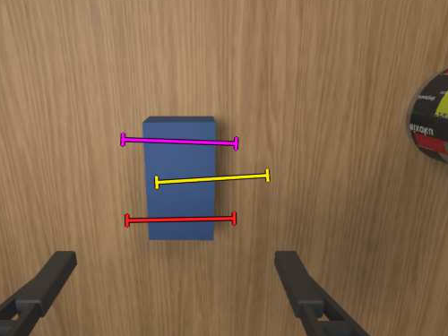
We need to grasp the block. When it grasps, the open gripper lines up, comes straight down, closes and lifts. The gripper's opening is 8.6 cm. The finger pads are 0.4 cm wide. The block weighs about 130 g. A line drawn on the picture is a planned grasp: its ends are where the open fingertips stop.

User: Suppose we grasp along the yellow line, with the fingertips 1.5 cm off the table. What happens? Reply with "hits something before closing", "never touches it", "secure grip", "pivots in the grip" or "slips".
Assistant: hits something before closing
